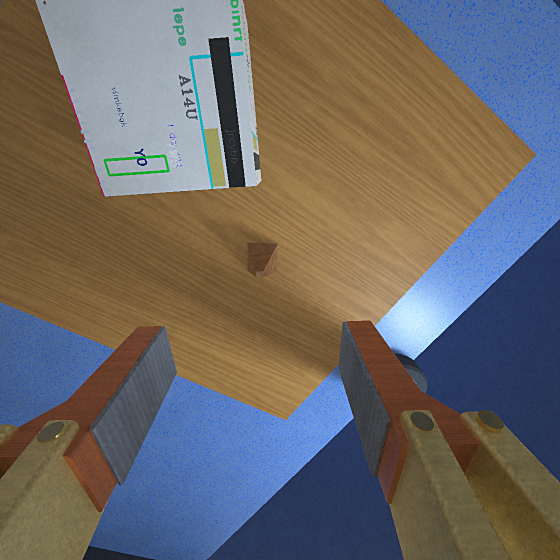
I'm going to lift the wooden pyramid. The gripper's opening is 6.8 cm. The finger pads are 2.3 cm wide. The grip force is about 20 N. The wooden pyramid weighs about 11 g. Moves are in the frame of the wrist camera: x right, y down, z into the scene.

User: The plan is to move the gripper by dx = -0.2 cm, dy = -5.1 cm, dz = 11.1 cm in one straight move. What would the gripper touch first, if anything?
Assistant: Nothing
